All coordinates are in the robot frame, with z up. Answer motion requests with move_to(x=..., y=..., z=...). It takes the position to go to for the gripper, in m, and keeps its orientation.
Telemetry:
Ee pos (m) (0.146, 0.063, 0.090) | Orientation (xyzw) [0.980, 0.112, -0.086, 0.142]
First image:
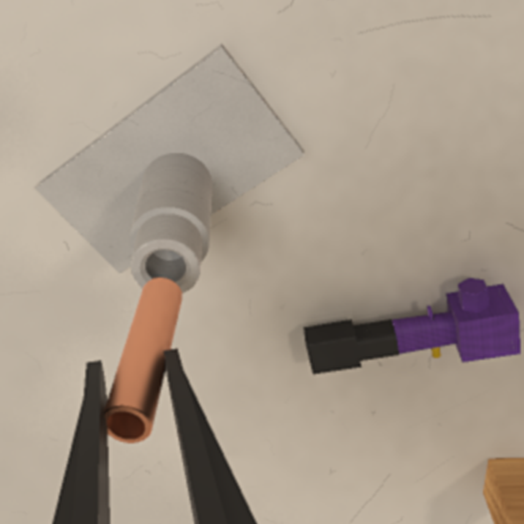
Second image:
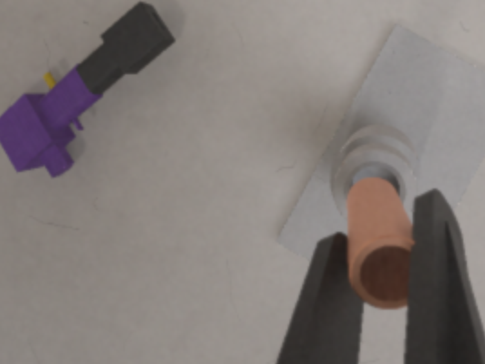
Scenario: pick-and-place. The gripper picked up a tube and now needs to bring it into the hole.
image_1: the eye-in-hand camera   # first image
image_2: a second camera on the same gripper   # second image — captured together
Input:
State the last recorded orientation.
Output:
[0.980, 0.112, -0.086, 0.142]
